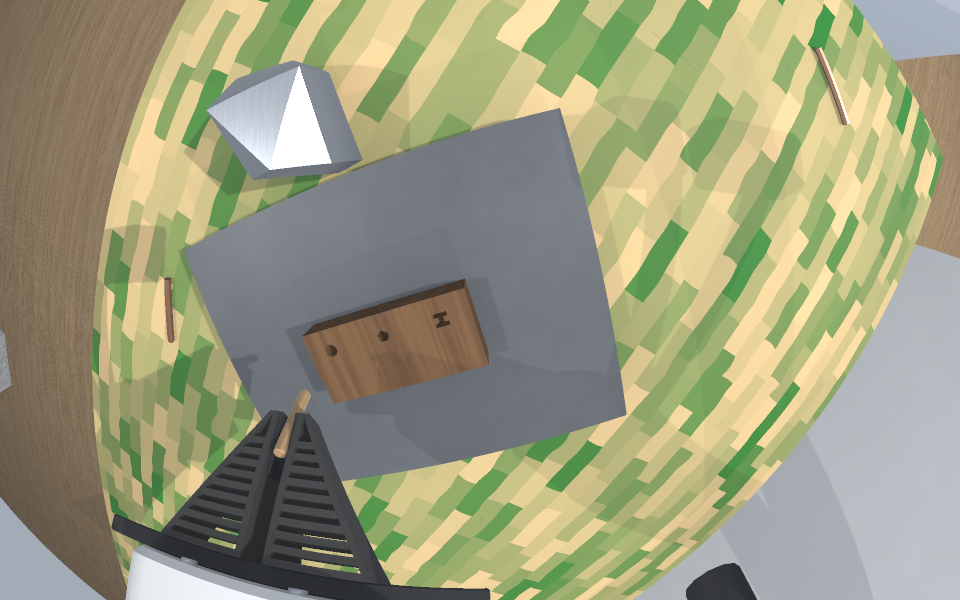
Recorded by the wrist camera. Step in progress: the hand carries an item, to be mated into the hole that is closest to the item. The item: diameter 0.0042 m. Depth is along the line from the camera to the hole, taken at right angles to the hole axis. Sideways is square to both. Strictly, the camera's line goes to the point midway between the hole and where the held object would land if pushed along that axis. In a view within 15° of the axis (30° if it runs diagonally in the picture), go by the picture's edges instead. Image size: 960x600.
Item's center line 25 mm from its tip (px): (283, 444)
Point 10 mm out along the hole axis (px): (322, 361)
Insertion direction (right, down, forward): [-0.01, -0.30, 0.95]
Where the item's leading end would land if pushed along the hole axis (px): (332, 356)

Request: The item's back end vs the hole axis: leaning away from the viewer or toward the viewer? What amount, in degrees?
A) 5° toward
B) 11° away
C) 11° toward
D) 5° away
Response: D

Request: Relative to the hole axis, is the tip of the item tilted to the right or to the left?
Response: Left

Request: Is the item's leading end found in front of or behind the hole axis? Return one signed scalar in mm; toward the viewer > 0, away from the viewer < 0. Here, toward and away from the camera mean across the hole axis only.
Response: -1.9

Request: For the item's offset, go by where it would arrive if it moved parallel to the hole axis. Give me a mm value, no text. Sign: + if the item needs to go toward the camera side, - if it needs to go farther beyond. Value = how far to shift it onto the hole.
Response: 1.9

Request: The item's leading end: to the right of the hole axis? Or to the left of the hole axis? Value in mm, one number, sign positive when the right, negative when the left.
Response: 1.9

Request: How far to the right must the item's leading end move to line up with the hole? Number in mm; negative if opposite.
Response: -1.9
